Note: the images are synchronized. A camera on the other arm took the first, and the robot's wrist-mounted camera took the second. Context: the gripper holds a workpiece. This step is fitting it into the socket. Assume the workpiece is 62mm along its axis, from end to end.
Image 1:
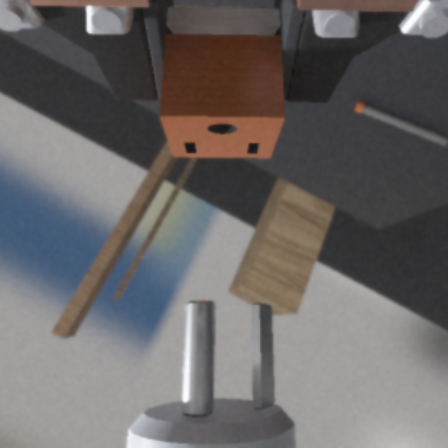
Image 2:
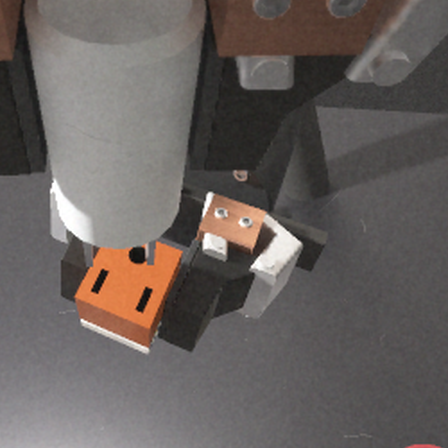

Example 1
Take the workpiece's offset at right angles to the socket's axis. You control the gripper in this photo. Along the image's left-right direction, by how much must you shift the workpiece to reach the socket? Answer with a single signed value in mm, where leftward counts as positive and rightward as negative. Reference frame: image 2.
-2.1 mm
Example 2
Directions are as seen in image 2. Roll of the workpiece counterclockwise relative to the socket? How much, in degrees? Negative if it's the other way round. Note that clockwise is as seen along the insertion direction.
+26
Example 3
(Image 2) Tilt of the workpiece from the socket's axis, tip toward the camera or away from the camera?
Toward
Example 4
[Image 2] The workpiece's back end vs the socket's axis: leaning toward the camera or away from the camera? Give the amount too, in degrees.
3 deg away
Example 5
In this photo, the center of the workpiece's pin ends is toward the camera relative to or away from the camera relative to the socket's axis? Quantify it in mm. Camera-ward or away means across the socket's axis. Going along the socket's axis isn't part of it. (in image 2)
3.0 mm toward
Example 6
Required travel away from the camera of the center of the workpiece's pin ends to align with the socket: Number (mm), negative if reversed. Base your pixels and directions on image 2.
+3.0
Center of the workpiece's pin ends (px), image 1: [216, 302]
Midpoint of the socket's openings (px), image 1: [222, 139]
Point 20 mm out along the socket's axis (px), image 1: [220, 249]
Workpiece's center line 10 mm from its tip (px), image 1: [215, 370]
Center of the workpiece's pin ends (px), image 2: [119, 232]
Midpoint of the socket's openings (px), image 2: [129, 273]
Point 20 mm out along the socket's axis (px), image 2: [128, 238]
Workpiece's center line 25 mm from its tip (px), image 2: [117, 161]
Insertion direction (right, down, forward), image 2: [0.02, 0.56, 0.83]
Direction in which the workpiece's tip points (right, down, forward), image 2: [0.00, 0.60, 0.80]
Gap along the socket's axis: 28.5 mm
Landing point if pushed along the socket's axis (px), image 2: [122, 284]
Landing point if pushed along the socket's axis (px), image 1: [219, 145]
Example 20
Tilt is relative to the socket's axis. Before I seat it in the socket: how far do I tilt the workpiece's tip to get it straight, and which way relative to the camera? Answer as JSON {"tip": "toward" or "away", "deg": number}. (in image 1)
{"tip": "toward", "deg": 3}
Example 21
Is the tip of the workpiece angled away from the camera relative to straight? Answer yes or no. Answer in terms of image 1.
yes
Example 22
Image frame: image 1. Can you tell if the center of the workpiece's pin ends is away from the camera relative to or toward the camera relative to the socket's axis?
Away
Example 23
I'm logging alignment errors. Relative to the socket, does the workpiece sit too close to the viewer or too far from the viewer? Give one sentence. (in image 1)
It sits too far from the viewer.
